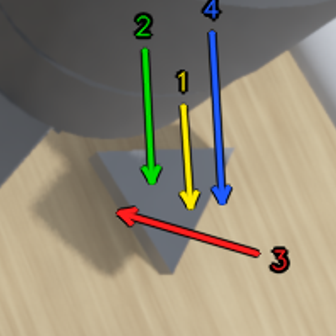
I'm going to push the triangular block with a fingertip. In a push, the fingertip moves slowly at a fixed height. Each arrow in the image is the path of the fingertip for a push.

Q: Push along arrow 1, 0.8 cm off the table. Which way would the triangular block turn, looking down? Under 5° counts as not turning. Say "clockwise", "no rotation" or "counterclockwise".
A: clockwise
